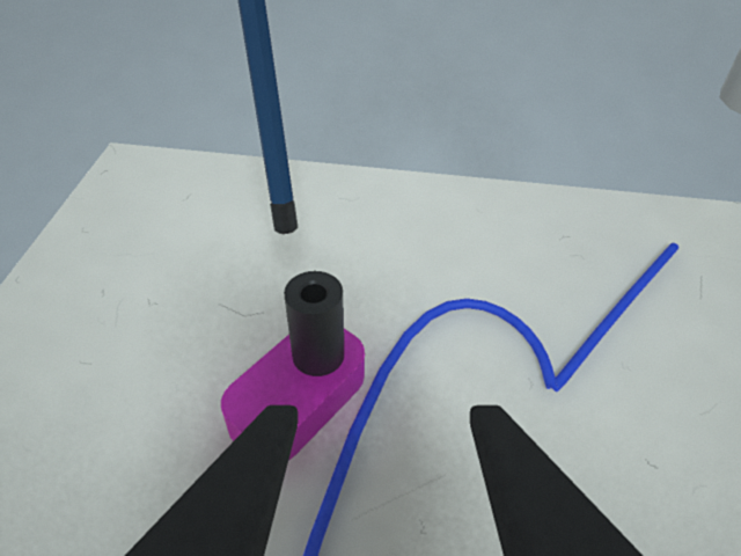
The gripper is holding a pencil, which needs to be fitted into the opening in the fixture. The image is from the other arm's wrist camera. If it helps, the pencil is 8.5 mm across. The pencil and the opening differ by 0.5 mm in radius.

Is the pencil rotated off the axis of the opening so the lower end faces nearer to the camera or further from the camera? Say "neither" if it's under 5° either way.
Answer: Nearer
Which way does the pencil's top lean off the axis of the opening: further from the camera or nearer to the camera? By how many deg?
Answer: Further, 21°
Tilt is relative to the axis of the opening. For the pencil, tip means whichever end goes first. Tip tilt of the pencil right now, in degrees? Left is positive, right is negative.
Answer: -3°
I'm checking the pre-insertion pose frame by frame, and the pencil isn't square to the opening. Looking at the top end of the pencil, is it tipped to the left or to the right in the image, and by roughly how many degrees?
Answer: To the left, about 3°
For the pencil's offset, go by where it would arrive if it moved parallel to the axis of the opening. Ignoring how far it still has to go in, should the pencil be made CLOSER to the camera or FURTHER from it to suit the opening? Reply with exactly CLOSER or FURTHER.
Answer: CLOSER
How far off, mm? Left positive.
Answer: 7.5 mm
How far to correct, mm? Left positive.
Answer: -7.5 mm
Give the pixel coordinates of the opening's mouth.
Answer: [313, 291]
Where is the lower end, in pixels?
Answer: [286, 230]
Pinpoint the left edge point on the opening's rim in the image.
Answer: [300, 293]
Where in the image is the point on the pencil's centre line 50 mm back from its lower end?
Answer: [264, 82]
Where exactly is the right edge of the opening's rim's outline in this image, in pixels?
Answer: [326, 290]
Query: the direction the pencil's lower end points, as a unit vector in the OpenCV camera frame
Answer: [0.07, 0.90, 0.44]
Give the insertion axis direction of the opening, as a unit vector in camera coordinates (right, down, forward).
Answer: [-0.03, 0.69, 0.73]
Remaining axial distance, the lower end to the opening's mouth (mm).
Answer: 19.2 mm
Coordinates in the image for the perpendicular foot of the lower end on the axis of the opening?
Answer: [310, 253]
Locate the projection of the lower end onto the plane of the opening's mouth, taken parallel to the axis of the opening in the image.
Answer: [290, 269]
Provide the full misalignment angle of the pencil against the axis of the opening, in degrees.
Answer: 21°
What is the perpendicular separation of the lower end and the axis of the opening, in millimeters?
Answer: 14.7 mm
